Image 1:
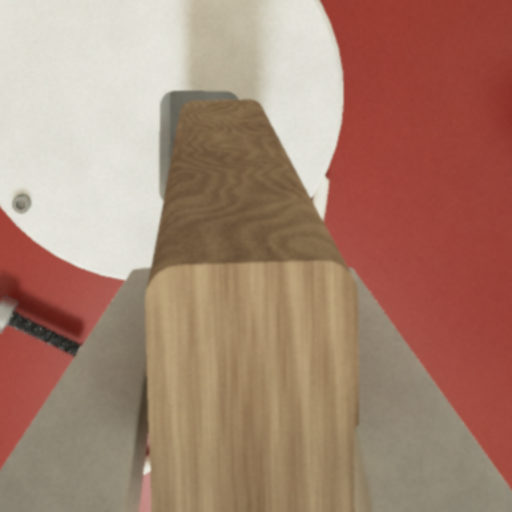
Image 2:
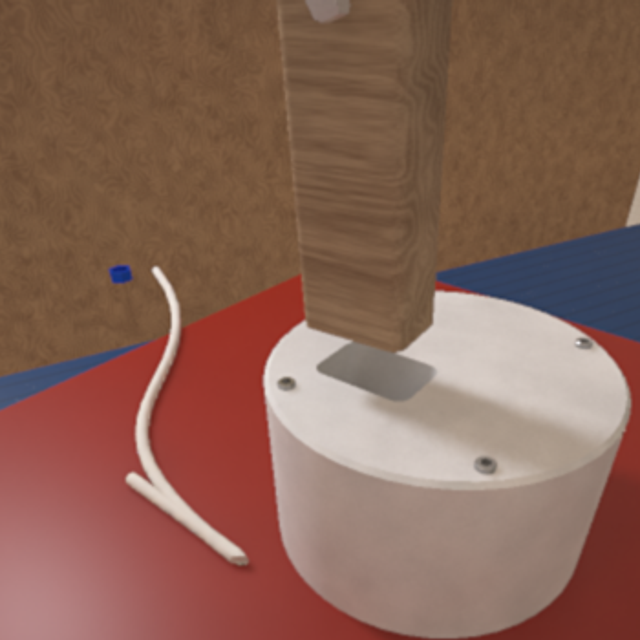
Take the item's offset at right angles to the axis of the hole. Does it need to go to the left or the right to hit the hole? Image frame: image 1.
left
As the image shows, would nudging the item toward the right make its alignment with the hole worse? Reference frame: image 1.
Yes
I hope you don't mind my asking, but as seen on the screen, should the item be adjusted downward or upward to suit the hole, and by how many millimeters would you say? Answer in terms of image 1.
Downward, 1.5 mm
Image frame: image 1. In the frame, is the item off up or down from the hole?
up
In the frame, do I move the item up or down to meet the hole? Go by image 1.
down
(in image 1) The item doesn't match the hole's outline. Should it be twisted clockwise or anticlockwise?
clockwise
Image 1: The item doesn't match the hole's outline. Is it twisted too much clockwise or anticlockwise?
anticlockwise
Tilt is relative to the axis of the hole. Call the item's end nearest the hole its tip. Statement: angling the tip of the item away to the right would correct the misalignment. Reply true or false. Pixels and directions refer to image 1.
true
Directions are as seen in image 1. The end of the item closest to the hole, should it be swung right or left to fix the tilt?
It should be swung right.
